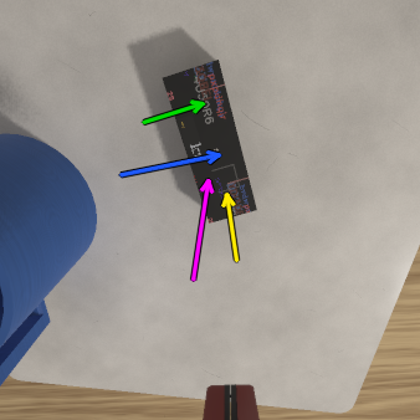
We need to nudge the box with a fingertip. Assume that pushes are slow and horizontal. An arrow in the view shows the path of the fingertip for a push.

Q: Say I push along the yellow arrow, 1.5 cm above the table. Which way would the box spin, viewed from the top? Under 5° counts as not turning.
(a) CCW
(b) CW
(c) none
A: c
